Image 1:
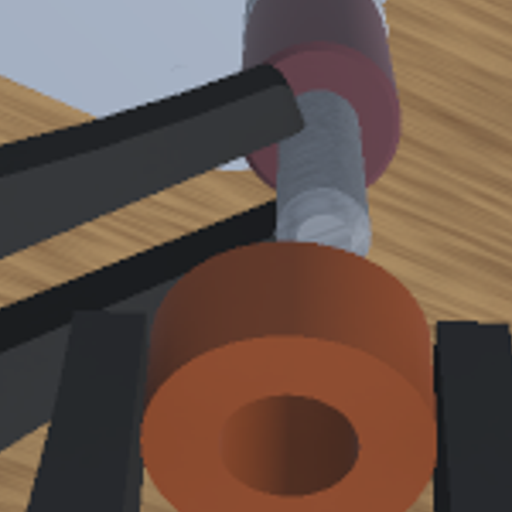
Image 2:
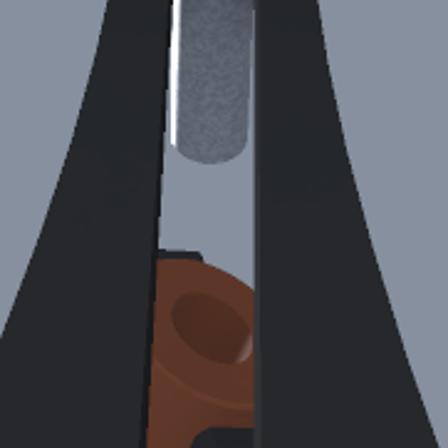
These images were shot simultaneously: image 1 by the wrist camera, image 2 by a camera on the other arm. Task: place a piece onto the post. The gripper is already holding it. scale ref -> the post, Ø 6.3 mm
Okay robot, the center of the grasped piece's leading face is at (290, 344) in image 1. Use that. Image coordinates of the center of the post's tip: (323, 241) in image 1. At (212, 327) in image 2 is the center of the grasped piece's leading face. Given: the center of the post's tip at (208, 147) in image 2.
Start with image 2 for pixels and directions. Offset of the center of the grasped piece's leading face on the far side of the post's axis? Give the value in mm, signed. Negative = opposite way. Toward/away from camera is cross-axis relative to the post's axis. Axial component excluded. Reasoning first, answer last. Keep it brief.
Image 2: leading end at (212, 327), post at (208, 147)
Image 1: leading end at (290, 344), post at (323, 241)
Let g be the gap along the axis, d the offset away from image 2's camera, and s the offset to the right in image 2
s ≈ 0.7 mm
In image 2 it looks 14.1 mm out along the axis: 0.72 g - 0.69 d = 14.1
In image 1 it looks -2.1 mm across the axis (right is positive): 0.95 d - 0.32 s = -2.1
Solving: g = 17.7 mm, d = -2.0 mm
=> -2.0
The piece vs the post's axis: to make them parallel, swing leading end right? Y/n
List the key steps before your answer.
Leading end at (212, 327)
10 mm back along its center line: (167, 418)
If it were straight, that would be at (209, 411)
The difference has a component of 41.3 px left
At about 11.5 px/mm, that's 41.3 / 11.5 = 3.6 mm
Its back end leans asin(3.6 / 10) = 21° that way, so its leading end points right
=> no
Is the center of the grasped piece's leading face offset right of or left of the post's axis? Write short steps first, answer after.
Leading end at (212, 327), post at (208, 147)
Gap along the axis ≈ 17.6 mm
Pushed straight on, it lands at (217, 166)
Its miss has a component of 9.1 px right
Scale that way ≈ 12.32 px/mm
Offset = 9.1 / 12.32 = 0.7 mm
=> right
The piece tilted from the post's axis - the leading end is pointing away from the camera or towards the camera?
away
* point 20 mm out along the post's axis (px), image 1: (328, 361)
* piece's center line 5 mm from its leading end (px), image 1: (289, 411)
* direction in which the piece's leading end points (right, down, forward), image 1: [0.04, -0.48, 0.88]
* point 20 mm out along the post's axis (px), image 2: (203, 327)
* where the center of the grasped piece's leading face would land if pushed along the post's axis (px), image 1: (291, 241)
